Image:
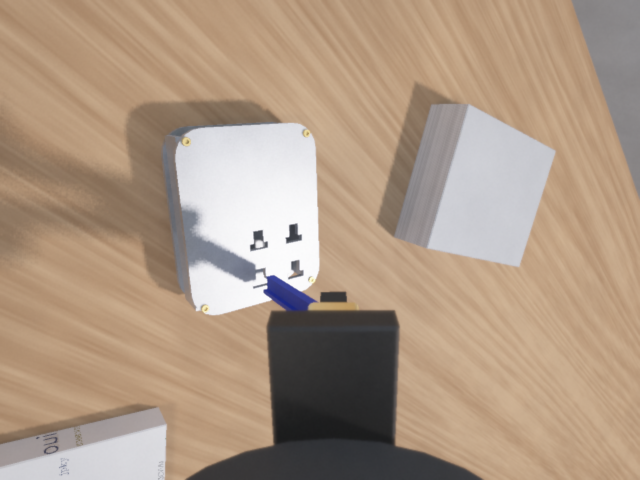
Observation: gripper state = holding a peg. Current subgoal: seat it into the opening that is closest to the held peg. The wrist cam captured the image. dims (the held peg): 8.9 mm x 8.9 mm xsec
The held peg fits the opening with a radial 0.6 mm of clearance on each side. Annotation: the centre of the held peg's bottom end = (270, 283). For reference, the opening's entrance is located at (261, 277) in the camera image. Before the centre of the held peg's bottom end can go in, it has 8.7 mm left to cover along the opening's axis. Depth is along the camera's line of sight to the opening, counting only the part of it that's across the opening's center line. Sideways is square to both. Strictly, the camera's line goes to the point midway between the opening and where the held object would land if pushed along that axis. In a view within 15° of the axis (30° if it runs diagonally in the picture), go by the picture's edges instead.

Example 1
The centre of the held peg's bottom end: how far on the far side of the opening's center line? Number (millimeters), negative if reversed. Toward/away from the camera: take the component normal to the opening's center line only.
1
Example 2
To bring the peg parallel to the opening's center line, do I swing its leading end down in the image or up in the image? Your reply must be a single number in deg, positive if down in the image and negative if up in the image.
0
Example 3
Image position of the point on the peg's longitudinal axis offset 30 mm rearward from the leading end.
(300, 303)
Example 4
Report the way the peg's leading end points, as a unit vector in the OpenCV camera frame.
[-0.55, -0.22, 0.81]
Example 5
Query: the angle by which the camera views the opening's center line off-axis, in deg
32°
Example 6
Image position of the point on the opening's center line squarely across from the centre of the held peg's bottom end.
(268, 282)
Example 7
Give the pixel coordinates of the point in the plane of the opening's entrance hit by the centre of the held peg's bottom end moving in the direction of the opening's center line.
(262, 277)
